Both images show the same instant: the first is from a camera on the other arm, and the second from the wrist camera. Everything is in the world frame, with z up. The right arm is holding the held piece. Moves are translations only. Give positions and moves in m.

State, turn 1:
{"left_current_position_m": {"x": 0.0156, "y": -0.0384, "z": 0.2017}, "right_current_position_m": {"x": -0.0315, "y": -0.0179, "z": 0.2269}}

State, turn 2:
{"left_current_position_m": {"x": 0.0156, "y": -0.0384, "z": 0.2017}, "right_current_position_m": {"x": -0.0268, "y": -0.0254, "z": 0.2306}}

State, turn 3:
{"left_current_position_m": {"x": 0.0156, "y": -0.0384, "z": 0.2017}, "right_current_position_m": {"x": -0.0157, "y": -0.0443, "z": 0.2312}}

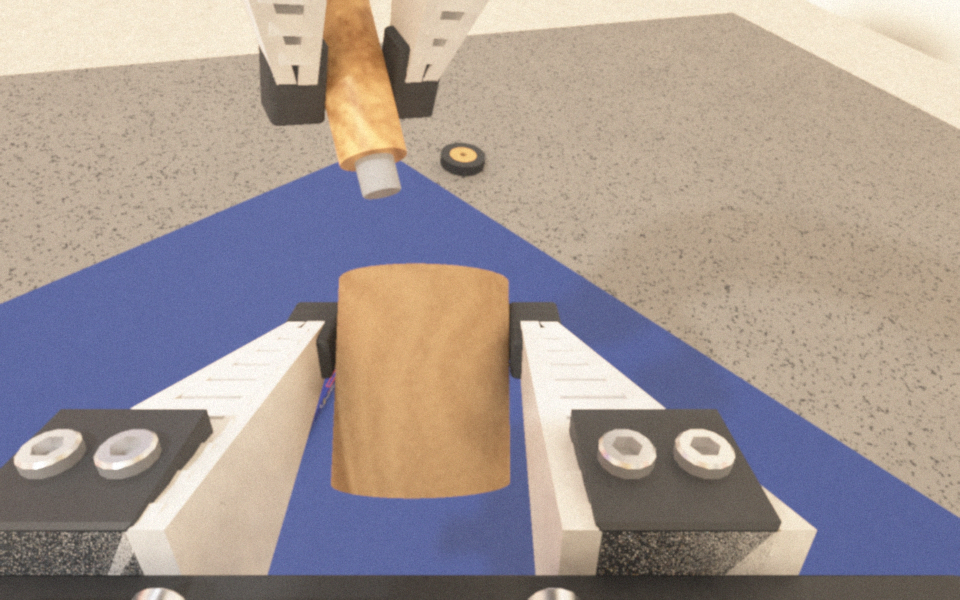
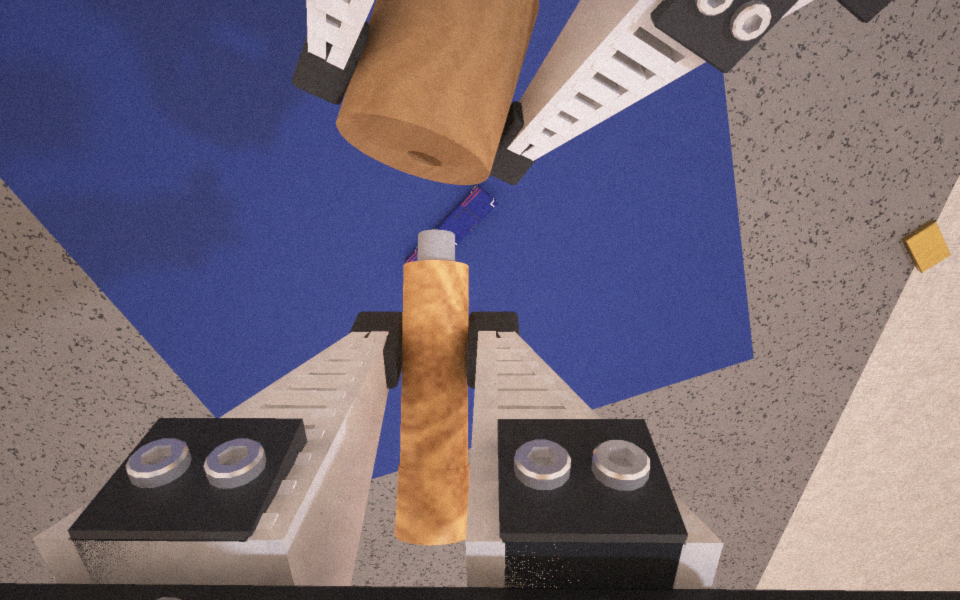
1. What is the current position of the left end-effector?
{"x": 0.0156, "y": -0.0384, "z": 0.2017}
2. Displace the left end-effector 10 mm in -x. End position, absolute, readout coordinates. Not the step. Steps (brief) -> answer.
Now at {"x": 0.0156, "y": -0.0384, "z": 0.2017}
Move by {"x": -0.0100, "y": 0.0000, "z": 0.0000}
x: 0.0156 - 0.0100 = 0.0056
y: -0.0384 + 0.0000 = -0.0384
z: 0.2017 + 0.0000 = 0.2017
So: {"x": 0.0056, "y": -0.0384, "z": 0.2017}
